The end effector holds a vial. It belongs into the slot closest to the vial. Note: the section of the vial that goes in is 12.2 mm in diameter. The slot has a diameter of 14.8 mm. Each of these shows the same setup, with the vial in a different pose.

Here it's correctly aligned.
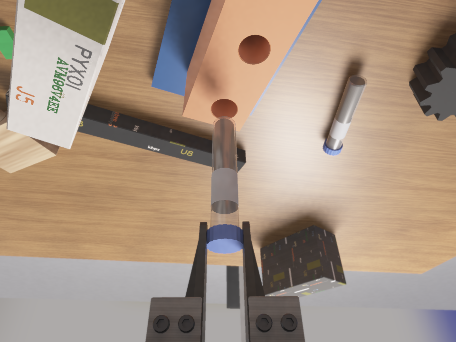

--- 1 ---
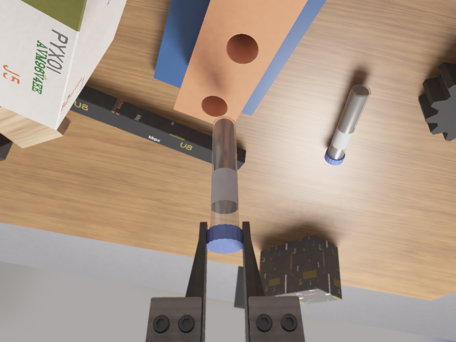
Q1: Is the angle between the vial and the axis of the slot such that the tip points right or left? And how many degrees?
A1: 8° left
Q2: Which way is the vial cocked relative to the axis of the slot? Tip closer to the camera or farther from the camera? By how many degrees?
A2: 2° farther
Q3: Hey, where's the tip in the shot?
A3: [224, 123]
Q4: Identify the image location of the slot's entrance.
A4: [214, 106]
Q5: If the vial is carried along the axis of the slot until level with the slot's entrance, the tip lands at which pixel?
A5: [227, 108]
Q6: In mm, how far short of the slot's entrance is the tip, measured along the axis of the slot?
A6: 11.8 mm

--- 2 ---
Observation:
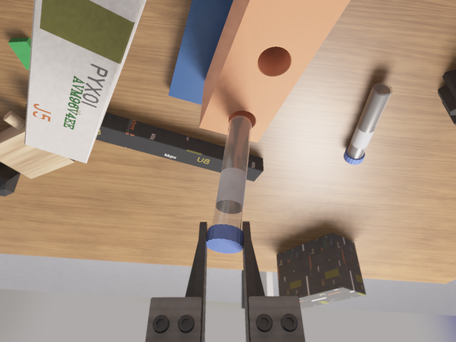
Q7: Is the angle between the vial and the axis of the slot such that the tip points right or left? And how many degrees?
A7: 5° right
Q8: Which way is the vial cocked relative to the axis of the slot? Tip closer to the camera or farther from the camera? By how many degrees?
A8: 0°
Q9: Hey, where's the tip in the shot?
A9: [240, 123]
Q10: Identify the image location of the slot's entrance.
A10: [242, 121]
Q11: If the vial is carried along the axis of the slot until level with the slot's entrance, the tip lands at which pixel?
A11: [240, 119]
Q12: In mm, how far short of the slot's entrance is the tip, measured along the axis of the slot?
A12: 2.8 mm

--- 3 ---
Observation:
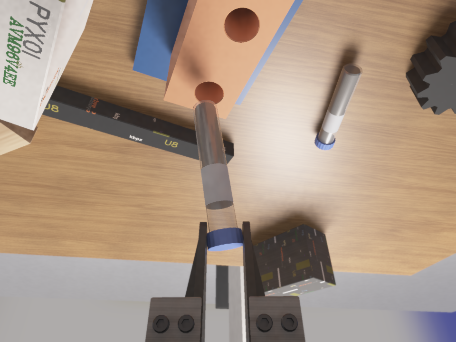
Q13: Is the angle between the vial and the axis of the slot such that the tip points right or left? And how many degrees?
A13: 9° left
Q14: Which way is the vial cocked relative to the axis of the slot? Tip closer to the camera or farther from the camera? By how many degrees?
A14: 13° closer
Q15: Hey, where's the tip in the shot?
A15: [204, 106]
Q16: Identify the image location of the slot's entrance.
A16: [209, 93]
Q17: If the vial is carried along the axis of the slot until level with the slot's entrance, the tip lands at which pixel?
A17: [205, 94]
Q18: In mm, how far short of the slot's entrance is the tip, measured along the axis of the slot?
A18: 9.5 mm

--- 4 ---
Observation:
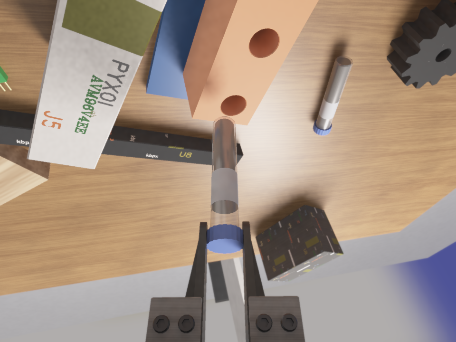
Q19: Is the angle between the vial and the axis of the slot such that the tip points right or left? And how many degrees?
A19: 11° right
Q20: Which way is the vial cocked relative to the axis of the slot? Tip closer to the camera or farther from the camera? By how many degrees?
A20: 4° farther
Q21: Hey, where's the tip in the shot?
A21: [224, 123]
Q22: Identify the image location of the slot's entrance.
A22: [233, 105]
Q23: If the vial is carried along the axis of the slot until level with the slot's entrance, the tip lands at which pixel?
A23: [219, 107]
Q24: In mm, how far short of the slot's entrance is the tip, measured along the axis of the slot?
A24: 12.7 mm

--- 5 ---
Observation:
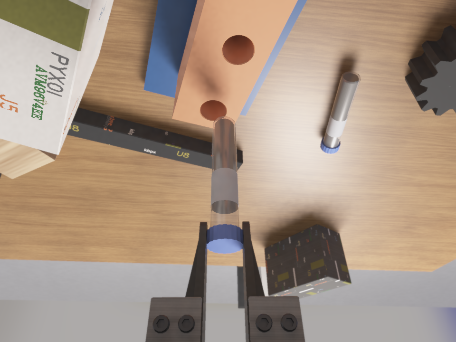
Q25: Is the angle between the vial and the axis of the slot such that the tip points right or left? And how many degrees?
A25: 0°
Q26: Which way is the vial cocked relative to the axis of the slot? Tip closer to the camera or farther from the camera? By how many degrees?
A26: 0°
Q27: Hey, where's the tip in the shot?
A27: [224, 123]
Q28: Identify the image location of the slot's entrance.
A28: [213, 110]
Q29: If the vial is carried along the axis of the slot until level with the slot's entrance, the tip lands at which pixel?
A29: [224, 110]
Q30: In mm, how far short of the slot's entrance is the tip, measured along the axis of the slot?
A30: 10.3 mm

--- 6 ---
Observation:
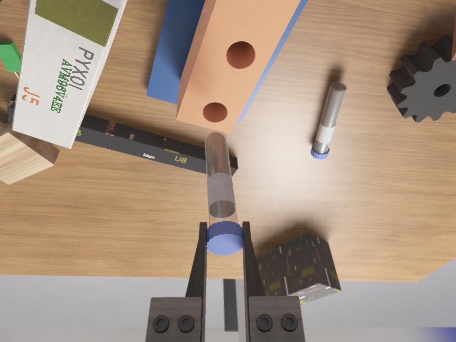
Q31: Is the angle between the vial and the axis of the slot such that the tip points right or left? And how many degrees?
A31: 3° left
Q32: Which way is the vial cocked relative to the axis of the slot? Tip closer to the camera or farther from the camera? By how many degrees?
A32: 6° farther
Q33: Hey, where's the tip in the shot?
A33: [215, 138]
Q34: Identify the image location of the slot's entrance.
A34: [215, 112]
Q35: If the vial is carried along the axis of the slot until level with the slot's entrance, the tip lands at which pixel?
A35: [215, 114]
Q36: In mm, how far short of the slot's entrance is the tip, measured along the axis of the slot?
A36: 20.4 mm

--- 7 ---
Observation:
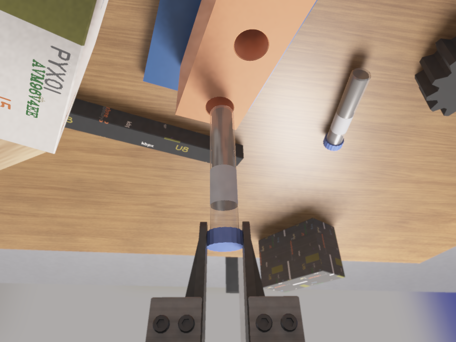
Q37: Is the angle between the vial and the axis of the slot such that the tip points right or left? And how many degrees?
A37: 1° left
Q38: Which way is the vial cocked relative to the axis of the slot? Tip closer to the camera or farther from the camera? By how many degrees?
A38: 6° closer
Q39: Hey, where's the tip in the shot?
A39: [221, 112]
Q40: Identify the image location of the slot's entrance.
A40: [219, 107]
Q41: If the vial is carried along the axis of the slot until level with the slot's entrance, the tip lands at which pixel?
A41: [221, 105]
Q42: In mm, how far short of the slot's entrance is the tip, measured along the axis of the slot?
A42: 4.8 mm
